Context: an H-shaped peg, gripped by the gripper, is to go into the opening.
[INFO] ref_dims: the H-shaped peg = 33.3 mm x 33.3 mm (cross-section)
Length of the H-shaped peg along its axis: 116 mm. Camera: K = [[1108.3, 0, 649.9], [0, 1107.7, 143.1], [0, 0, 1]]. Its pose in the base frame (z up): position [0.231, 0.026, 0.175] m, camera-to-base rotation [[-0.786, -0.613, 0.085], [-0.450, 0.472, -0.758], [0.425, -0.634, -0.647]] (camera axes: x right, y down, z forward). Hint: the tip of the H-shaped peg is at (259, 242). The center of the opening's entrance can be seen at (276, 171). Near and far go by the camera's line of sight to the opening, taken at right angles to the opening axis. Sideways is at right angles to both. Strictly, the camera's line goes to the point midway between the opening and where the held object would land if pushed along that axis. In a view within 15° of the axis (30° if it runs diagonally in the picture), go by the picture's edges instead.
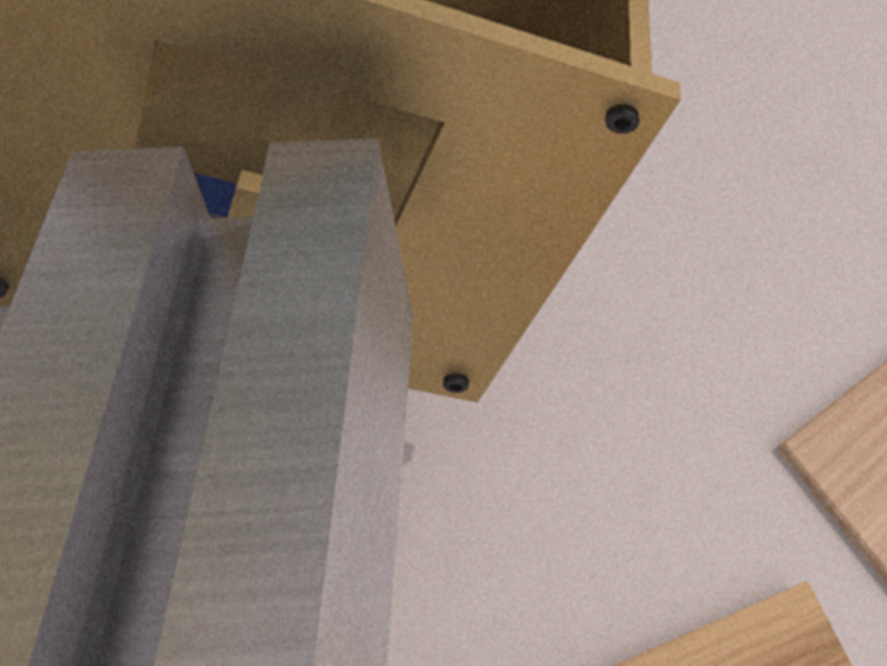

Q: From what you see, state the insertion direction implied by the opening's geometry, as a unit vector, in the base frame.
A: [0.53, -0.85, 0.00]
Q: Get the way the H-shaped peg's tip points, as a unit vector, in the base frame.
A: [0.56, -0.83, -0.06]
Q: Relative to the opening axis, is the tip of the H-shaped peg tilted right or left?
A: left
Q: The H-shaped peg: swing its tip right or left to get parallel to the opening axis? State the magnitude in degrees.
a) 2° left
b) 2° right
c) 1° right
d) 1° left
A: b
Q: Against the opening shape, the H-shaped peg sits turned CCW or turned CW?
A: CCW
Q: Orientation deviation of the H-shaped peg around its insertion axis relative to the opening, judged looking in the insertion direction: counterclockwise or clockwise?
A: counterclockwise
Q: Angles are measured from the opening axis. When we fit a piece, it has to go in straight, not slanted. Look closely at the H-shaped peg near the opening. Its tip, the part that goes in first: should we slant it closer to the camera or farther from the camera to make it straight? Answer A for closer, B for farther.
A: A
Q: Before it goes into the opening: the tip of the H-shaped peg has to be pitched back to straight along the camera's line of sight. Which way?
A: Toward the lens
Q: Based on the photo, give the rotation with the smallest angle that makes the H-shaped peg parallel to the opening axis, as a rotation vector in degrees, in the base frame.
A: [-3, -2, -2]
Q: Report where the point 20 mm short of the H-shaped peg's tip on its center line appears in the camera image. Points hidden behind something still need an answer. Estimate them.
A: (229, 380)
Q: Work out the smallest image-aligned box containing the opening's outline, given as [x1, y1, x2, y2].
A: [123, 49, 442, 269]
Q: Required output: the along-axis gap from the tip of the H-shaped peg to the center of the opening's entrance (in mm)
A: 11.7
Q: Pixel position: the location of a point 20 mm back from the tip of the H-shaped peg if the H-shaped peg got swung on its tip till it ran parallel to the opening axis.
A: (221, 384)
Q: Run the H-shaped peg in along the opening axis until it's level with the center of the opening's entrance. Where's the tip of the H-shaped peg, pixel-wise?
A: (278, 171)
